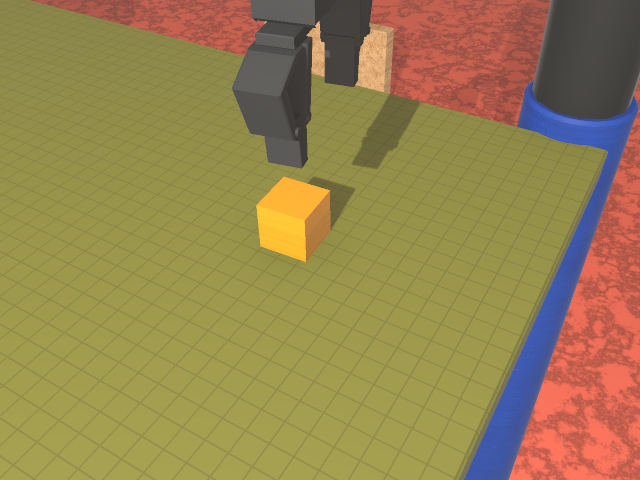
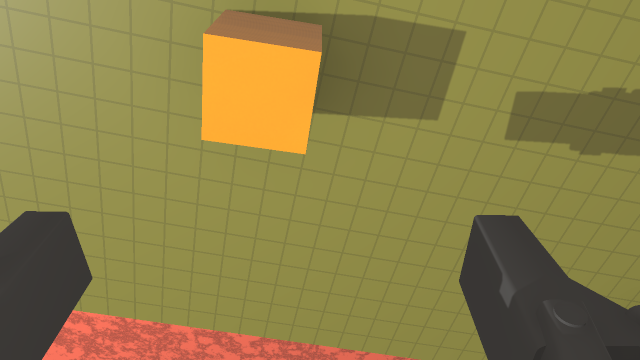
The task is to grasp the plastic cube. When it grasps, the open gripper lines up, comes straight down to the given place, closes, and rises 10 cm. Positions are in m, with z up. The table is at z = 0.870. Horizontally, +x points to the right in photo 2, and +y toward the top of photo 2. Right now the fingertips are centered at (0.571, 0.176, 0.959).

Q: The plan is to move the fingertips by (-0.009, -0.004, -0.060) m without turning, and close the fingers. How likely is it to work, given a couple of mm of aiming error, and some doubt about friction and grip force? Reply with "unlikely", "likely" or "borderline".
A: likely

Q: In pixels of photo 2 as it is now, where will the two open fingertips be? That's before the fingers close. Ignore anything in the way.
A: (141, 138) and (389, 140)

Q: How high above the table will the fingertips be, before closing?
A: 0.029 m

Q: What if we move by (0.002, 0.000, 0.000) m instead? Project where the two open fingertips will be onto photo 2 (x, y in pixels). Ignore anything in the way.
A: (89, 247) and (473, 250)

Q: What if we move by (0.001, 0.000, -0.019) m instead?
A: (120, 198) and (450, 201)

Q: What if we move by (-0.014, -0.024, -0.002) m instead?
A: (57, 315) and (393, 318)
